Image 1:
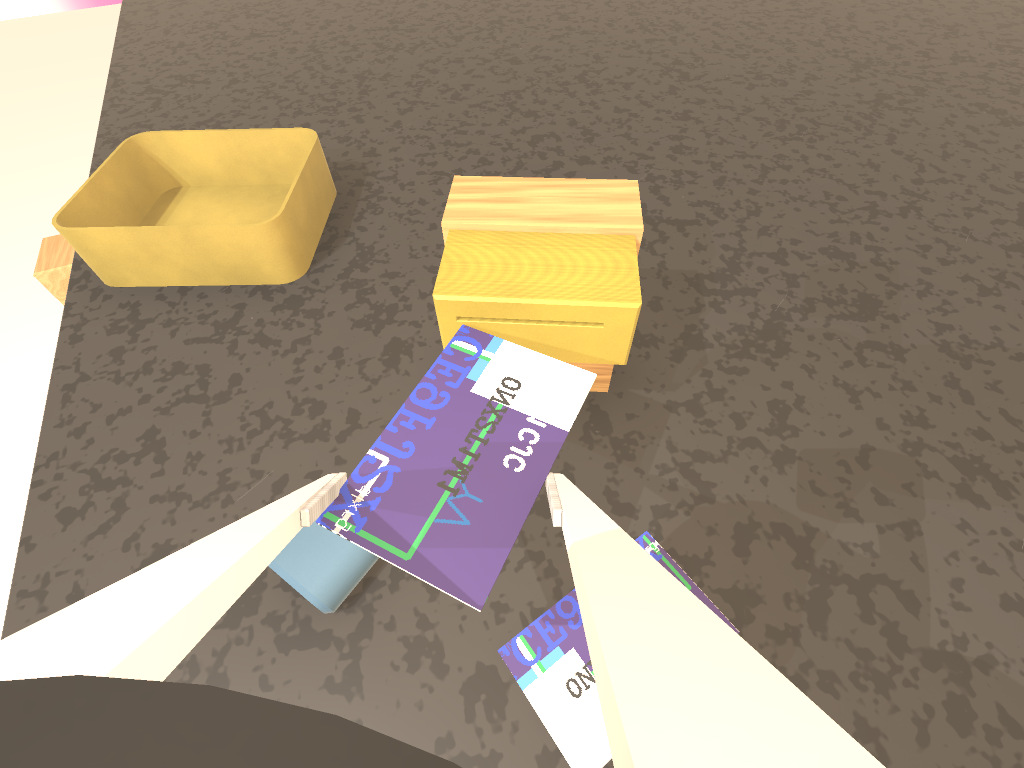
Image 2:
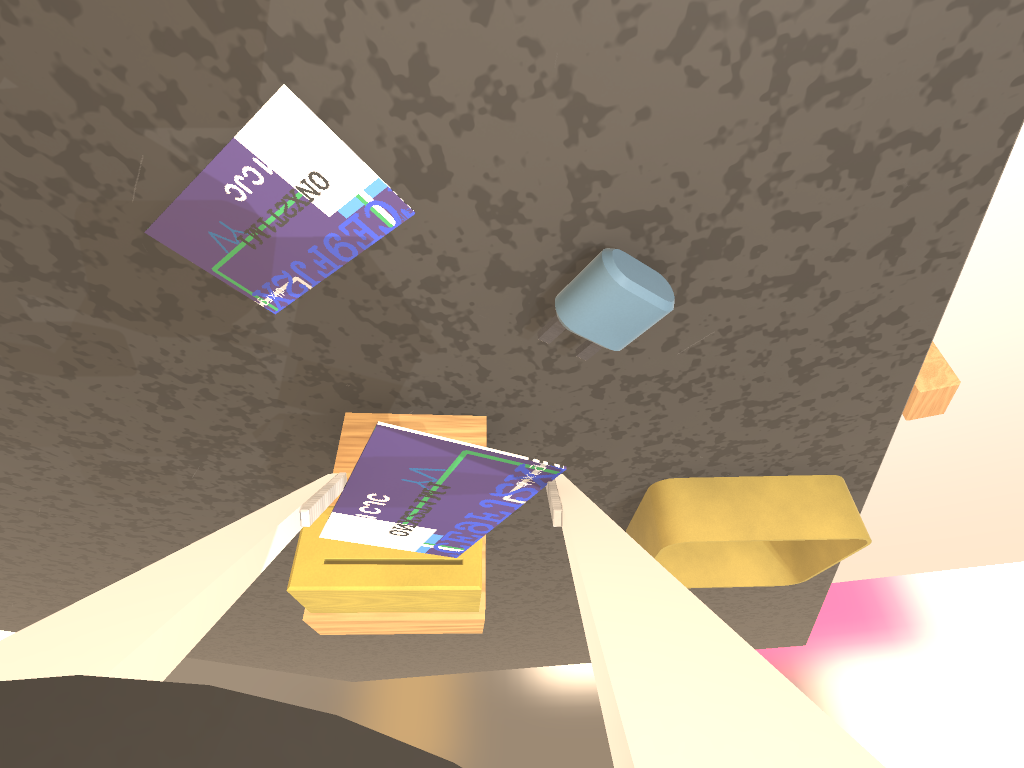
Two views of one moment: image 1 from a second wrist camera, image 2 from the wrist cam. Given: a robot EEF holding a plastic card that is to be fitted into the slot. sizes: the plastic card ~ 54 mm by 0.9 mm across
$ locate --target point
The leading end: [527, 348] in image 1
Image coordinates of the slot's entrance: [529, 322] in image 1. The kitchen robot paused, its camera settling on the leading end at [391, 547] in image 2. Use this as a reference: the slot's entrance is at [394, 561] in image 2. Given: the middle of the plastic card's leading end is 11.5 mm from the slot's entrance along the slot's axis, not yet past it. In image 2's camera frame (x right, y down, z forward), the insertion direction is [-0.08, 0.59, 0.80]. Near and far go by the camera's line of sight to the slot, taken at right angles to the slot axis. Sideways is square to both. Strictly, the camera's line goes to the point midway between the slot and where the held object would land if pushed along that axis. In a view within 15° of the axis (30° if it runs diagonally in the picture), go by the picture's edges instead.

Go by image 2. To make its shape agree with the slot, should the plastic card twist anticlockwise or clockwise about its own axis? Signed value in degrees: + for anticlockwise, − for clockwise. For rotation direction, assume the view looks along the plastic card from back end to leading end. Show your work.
Across its leading end, its midline runs from [323, 536] to [453, 556]
Matched to the slot, that would run from [322, 538] to [453, 555]
So it's rolled about 1° clockwise
Answer: 1
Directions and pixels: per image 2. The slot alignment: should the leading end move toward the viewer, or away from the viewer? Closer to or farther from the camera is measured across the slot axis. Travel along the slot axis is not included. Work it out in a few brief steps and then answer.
Image 2: leading end at [391, 547], slot at [394, 561]
Image 1: leading end at [527, 348], slot at [529, 322]
Let g be the gap along the axis, d the offset away from image 2's camera, and s the offset to the right in image 2
s ≈ 0.8 mm
In image 2 it looks 5.3 mm out along the axis: 0.31 g + 0.95 d - 0.01 s = 5.3
In image 1 it looks 9.7 mm out along the axis: 0.72 g + 0.61 d + 0.32 s = 9.7
Solving: g = 11.6 mm, d = 1.8 mm
Answer: Toward
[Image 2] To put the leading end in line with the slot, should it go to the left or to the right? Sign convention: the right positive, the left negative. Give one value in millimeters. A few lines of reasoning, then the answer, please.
Leading end at [391, 547], slot at [394, 561]
Gap along the axis ≈ 11.5 mm
Pushed straight in, it lands at [394, 556]
Its miss has a component of 2.0 px to the right
Scale that way ≈ 2.62 px/mm
Offset = 2.0 / 2.62 = 0.8 mm
Answer: -0.8
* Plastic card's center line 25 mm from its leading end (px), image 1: [496, 399]
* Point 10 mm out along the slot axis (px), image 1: [527, 342]
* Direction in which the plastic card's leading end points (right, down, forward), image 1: [0.44, -0.73, 0.52]
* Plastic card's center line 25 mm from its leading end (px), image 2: [410, 525]
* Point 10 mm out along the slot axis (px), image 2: [391, 553]
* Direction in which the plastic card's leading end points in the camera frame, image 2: [-0.44, 0.54, 0.71]
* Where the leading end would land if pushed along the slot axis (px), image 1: [529, 325]
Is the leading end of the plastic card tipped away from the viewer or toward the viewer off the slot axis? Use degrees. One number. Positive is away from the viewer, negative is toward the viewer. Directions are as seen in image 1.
-2
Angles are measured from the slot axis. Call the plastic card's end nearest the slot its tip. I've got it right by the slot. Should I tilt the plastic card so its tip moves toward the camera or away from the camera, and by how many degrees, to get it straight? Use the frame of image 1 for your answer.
Tip away from the camera, 2°
